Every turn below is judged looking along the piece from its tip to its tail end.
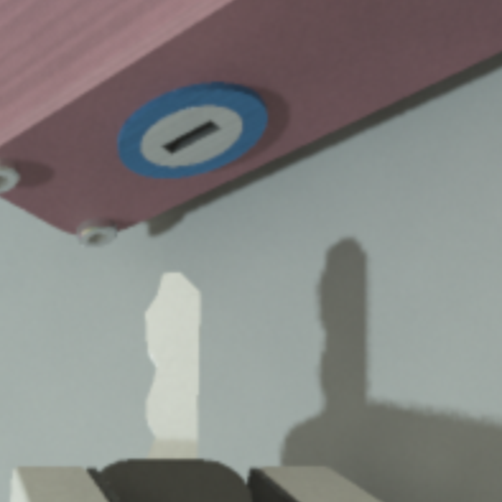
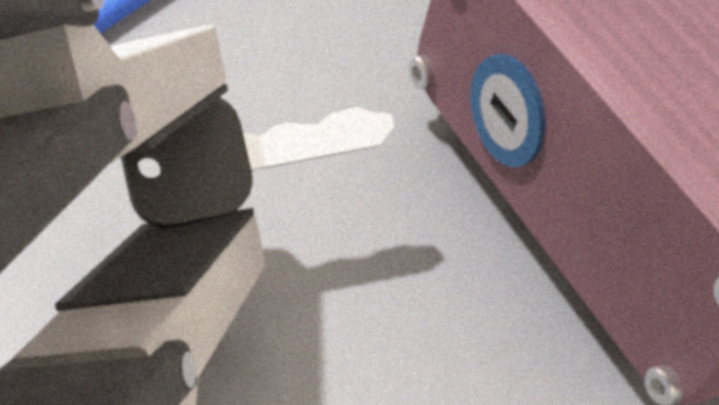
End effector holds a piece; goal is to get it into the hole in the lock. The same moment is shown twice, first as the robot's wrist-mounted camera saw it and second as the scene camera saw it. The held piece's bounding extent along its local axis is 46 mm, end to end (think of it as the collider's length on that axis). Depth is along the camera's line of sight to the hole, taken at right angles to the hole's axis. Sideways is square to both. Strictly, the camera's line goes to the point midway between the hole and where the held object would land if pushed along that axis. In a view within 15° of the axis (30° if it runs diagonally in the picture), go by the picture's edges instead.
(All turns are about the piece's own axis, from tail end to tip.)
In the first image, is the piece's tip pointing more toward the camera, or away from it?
Away
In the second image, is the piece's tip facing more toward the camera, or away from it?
Away
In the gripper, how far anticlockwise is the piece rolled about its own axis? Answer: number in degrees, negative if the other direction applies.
-22
